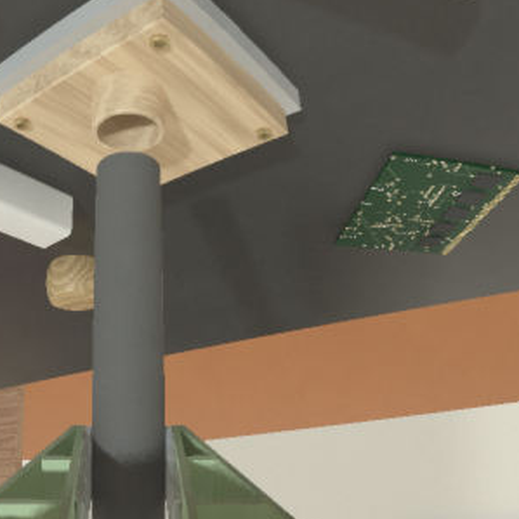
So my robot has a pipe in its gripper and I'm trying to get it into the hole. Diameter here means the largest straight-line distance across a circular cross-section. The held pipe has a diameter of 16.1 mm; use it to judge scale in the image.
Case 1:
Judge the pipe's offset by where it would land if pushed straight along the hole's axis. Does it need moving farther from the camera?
Yes.
